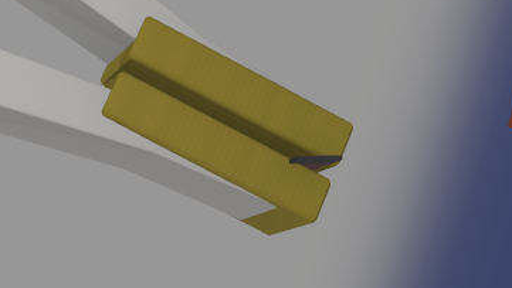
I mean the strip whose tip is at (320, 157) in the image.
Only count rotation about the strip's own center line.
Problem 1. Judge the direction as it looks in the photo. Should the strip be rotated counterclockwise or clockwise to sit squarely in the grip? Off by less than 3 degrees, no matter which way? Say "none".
clockwise
